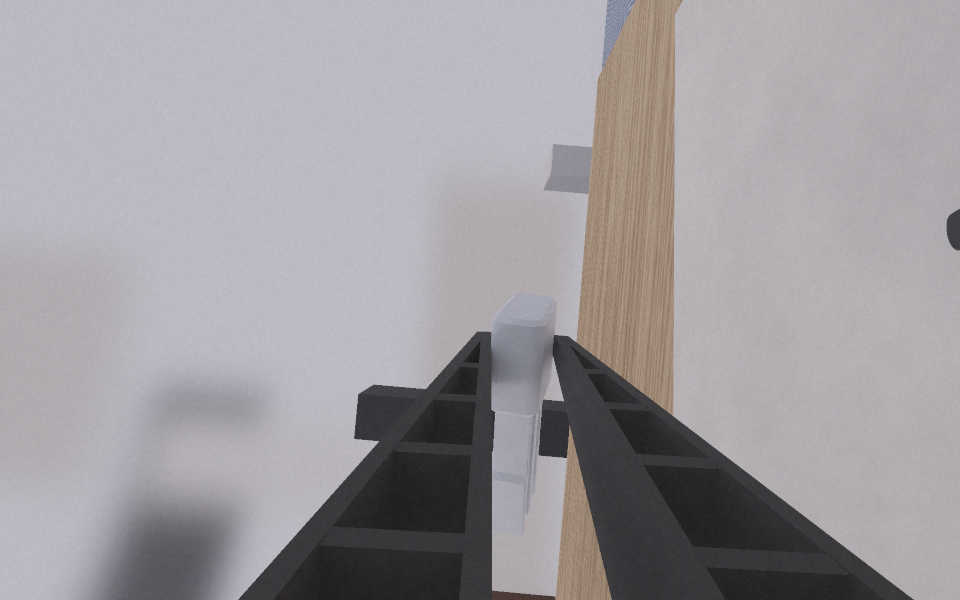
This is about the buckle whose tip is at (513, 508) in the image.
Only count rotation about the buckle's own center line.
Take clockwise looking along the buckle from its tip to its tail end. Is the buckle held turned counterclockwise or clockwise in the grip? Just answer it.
Counterclockwise

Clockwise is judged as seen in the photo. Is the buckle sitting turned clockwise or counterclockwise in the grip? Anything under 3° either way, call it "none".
Clockwise

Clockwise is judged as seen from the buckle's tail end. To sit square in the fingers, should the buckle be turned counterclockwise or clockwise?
Counterclockwise

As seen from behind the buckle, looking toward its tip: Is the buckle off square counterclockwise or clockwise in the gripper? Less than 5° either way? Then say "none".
Clockwise
